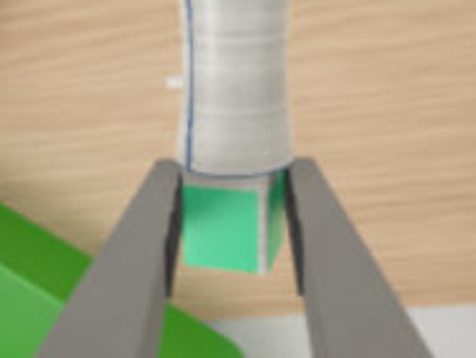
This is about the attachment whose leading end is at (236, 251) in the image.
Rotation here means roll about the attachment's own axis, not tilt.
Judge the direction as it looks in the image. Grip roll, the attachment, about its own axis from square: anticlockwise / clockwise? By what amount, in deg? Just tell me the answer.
Clockwise, 15.3 deg
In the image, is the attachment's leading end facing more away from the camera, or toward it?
Away
